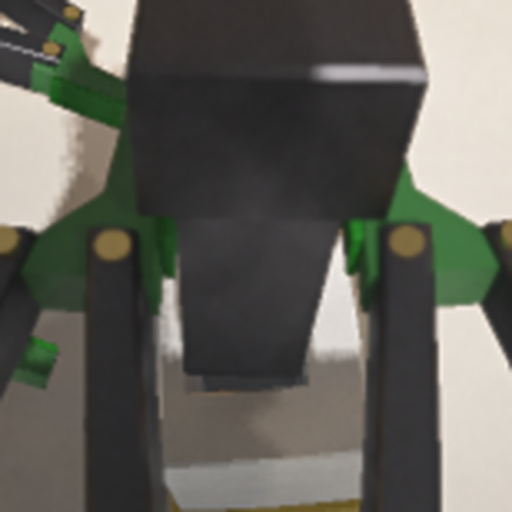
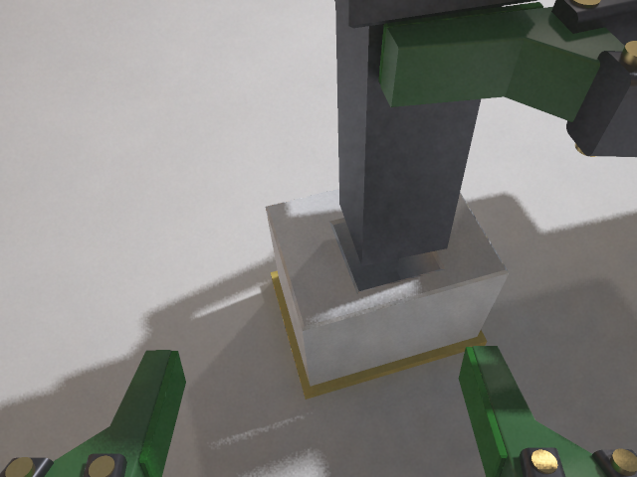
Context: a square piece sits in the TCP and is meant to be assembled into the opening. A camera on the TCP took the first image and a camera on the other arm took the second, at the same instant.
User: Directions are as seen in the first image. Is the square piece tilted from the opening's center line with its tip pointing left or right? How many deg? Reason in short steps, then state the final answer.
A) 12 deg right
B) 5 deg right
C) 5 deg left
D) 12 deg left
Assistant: Tip at (242, 326)
50 mm back along its center line: (255, 196)
If it were straight, that would be at (227, 193)
The difference has a component of 27.1 px right
At about 6.15 px/mm, that's 27.1 / 6.15 = 4.4 mm
Its tail end leans asin(4.4 / 50) = 5° that way, so its tip points left
Answer: C
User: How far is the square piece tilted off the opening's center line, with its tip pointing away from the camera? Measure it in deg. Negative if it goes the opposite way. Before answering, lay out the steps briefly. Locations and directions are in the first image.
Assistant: If it were straight, the square piece would be seen about 26° from end-on
It's seen about 26° from end-on
Its tail end leans 26 - 26 = 0°
Answer: 0
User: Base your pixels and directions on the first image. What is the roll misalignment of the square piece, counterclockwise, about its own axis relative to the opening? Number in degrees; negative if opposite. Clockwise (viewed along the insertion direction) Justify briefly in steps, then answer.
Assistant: Across its tip, its midline runs from (186, 324) to (298, 327)
Matched to the opening, that would run from (186, 327) to (297, 324)
So it's rolled about 3° clockwise
Answer: -3
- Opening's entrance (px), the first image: (243, 339)
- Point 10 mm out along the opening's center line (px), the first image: (241, 319)
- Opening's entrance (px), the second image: (385, 244)
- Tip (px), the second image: (391, 225)
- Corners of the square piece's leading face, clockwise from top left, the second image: (339, 204), (416, 189), (447, 248), (361, 266)
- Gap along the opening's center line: 8.7 mm
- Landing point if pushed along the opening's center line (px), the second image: (388, 243)
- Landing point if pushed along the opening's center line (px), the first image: (244, 343)
